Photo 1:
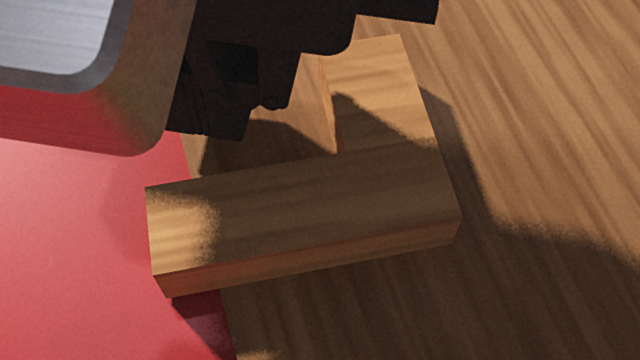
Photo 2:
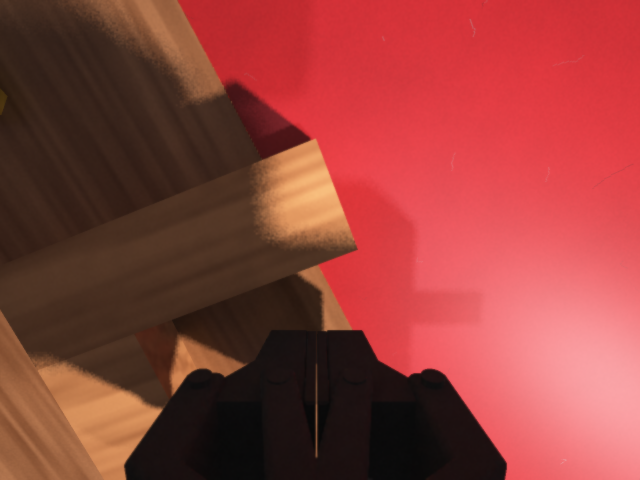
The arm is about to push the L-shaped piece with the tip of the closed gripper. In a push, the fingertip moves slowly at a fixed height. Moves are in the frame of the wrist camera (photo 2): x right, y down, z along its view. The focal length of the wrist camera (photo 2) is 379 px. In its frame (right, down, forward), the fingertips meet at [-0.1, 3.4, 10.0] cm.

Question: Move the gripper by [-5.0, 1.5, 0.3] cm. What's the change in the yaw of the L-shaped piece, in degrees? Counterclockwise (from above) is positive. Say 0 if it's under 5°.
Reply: -35
